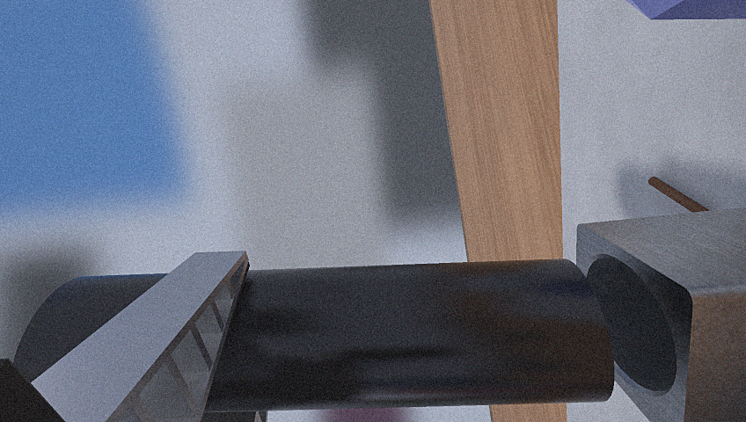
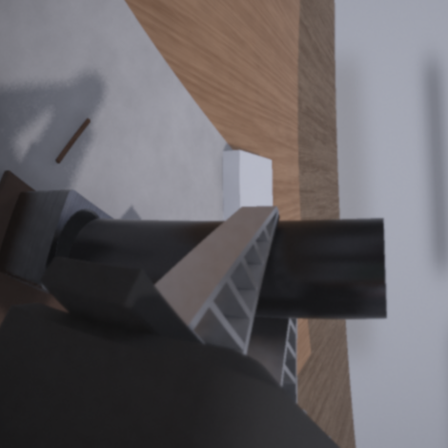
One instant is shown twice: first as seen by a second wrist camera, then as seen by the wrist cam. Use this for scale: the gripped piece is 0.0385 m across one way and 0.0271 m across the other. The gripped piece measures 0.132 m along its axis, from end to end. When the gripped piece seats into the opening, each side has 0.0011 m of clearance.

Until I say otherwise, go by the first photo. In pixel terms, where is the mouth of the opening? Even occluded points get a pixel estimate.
(619, 319)
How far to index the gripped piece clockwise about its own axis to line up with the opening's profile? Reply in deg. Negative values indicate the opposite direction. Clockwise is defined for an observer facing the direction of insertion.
-22
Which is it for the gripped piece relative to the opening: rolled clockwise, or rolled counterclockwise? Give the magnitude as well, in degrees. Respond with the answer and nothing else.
Clockwise, 22 degrees
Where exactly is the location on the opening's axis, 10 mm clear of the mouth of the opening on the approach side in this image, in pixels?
(579, 323)
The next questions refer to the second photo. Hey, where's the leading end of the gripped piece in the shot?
(93, 253)
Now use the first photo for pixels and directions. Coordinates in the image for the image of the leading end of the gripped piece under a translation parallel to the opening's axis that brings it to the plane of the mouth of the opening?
(620, 320)
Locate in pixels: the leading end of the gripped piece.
(578, 324)
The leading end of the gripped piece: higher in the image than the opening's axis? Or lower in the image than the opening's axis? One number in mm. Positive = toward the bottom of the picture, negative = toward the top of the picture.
0.2
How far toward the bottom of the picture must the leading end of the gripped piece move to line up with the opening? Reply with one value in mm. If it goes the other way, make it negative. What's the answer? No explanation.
-0.2
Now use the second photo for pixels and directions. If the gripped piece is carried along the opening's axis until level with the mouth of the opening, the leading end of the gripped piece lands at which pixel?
(81, 251)
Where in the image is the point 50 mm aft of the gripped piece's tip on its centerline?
(174, 262)
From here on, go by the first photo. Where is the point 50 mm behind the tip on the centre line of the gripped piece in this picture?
(379, 330)
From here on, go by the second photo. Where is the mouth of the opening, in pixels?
(81, 251)
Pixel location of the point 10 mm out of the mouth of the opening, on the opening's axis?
(93, 253)
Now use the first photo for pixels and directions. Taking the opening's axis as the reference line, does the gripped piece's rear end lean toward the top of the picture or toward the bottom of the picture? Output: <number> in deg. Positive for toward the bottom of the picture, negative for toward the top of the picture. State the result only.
-4
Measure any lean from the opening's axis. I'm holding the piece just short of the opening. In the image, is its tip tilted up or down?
Down
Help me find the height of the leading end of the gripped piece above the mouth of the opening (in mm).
10.6 mm
